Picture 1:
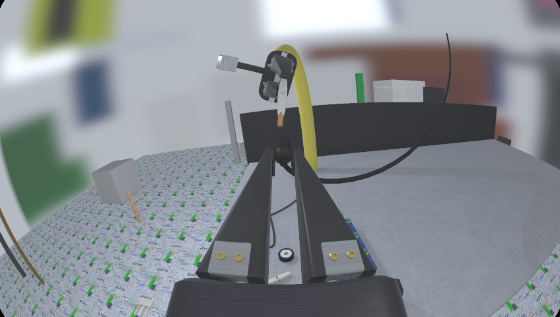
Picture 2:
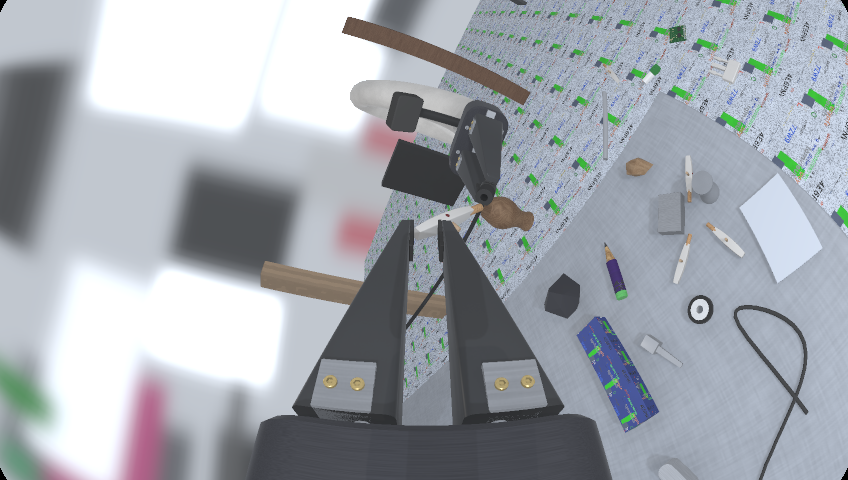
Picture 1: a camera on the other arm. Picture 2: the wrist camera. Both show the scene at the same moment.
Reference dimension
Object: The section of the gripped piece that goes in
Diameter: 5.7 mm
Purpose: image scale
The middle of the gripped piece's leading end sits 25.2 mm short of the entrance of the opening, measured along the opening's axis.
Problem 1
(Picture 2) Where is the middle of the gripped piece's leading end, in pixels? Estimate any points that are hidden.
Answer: (480, 207)

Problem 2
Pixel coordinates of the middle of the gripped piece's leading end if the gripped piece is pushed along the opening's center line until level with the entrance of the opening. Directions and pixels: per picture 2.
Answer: (485, 194)

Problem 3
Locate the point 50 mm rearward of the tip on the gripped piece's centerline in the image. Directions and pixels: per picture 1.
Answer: (283, 88)

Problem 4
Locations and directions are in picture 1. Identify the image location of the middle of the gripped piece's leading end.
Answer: (280, 125)

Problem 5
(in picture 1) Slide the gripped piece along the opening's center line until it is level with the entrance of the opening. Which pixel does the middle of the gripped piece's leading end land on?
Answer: (280, 141)

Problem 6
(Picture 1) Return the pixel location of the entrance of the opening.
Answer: (282, 141)

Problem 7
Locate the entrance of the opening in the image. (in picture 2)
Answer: (484, 197)

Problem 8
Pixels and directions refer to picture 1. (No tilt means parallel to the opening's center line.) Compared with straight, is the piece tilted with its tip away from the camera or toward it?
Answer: It's tilted with its tip away from the camera.

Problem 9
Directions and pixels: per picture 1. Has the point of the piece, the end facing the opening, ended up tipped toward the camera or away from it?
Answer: Away from it

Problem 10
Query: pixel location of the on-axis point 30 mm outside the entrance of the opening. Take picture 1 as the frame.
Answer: (282, 122)

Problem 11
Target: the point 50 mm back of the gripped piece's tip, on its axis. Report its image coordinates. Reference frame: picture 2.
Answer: (432, 226)

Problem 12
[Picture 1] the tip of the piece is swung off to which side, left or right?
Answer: left

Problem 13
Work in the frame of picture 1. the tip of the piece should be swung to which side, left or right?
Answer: right

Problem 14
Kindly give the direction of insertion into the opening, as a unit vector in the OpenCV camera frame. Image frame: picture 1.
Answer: [0.00, 0.74, -0.67]

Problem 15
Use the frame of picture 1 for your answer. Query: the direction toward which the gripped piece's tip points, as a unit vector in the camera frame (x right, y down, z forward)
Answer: [-0.08, 0.95, -0.29]

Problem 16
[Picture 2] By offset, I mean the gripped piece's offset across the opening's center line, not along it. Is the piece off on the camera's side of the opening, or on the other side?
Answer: the camera's side
